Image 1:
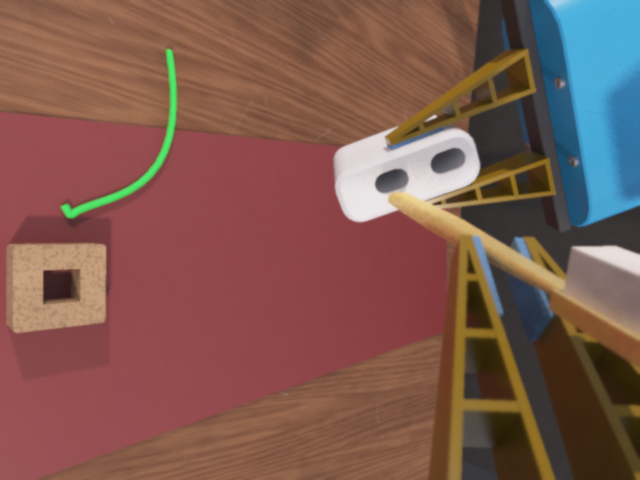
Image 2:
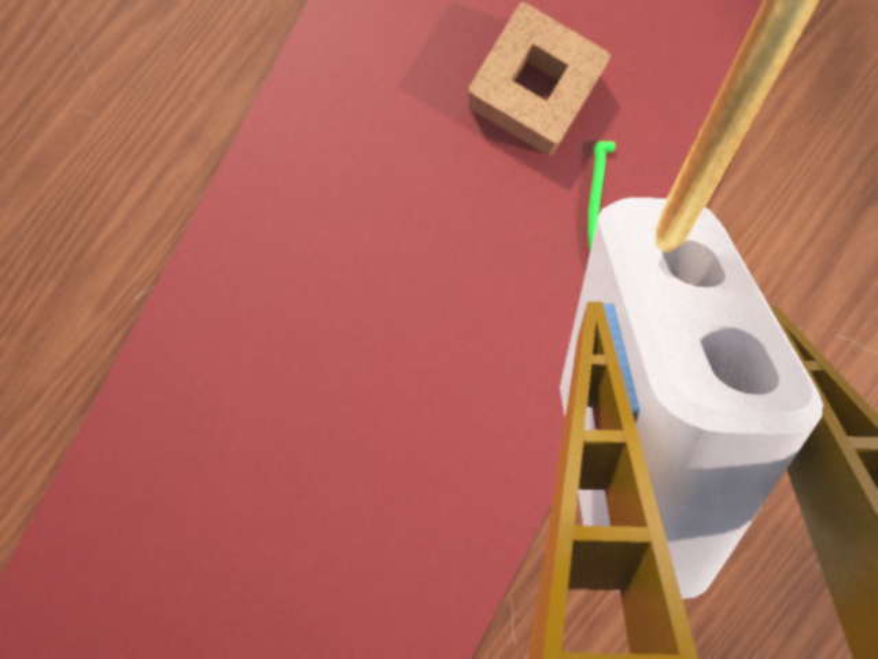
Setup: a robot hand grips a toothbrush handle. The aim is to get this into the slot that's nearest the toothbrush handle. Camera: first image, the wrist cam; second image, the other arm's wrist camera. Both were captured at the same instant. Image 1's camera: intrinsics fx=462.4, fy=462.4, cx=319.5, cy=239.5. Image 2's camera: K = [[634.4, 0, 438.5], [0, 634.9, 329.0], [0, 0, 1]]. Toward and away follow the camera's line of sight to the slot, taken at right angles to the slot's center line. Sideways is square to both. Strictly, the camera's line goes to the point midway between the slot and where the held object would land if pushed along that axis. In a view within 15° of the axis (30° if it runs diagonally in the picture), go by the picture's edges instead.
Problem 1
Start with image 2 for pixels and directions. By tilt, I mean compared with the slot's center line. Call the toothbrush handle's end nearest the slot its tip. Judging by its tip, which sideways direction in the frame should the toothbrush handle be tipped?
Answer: Right
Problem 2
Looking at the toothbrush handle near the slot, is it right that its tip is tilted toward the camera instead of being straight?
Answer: No
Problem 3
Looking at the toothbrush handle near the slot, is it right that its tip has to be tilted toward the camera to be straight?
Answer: Yes
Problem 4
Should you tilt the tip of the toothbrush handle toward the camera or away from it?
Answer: toward
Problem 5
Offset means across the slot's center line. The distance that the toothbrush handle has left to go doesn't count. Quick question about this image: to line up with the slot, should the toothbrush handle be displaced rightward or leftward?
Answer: It should be displaced rightward.
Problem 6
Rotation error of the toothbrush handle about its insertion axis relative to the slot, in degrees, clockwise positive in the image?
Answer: +23
